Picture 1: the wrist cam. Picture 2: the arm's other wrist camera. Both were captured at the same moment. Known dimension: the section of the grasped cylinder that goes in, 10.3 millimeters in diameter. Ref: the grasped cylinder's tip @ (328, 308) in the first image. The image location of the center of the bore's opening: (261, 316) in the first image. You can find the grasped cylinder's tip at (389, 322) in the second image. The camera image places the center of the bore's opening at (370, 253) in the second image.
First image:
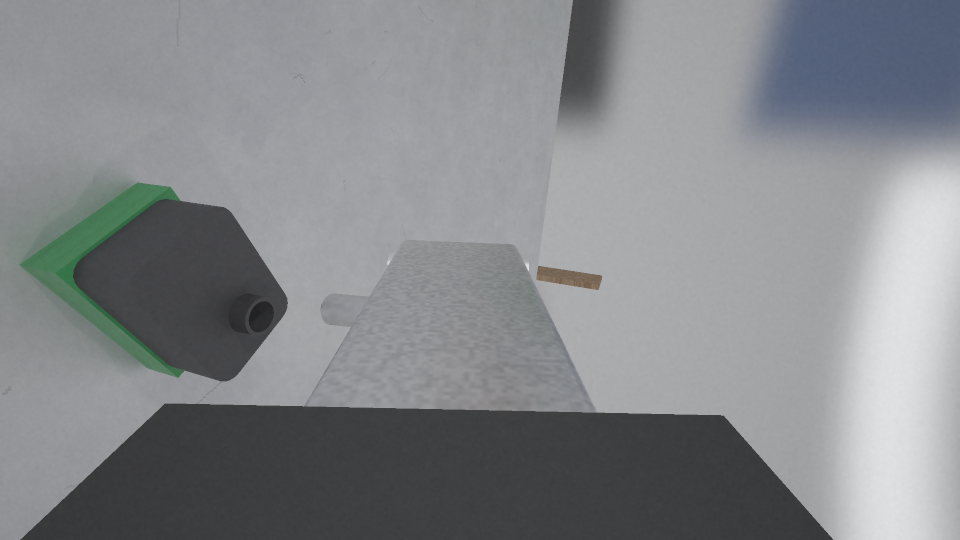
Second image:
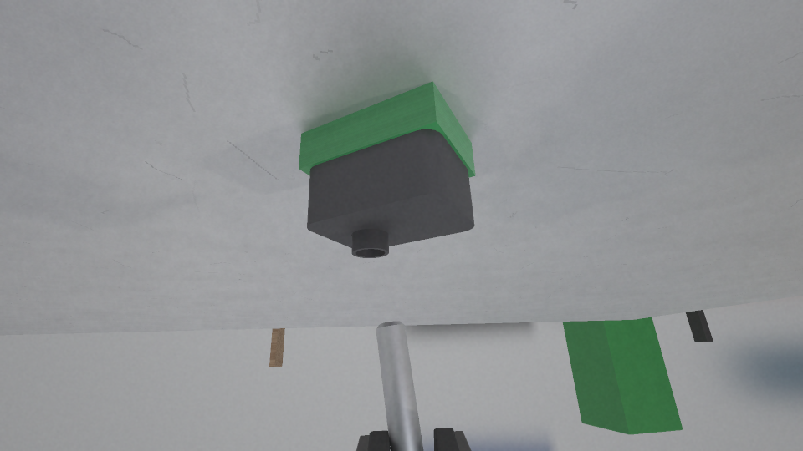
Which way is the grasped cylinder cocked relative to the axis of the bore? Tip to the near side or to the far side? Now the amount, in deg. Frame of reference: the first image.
Far side, 4.2 degrees
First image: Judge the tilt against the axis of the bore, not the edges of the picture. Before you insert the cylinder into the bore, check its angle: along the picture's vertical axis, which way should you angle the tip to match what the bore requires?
Up
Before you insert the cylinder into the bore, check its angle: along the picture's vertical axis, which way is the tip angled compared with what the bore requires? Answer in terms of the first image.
Down
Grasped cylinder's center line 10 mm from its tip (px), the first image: (353, 311)
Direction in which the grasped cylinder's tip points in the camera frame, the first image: [-0.94, -0.05, 0.35]
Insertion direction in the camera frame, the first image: [-0.94, -0.15, 0.29]
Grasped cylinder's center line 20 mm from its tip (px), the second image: (398, 383)
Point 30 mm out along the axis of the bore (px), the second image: (371, 338)
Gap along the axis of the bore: 25 mm
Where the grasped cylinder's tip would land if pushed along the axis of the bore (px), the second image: (387, 255)
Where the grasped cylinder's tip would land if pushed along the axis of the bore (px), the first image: (268, 295)
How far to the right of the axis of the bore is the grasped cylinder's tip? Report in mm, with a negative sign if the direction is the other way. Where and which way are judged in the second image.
6
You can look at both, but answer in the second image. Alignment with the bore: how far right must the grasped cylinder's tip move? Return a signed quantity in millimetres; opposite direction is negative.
-6
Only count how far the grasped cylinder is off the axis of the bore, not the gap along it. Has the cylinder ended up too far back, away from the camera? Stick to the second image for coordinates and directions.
Yes
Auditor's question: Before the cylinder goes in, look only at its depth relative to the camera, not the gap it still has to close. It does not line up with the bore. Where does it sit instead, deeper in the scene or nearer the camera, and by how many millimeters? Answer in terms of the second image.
Deeper in the scene, 4 mm
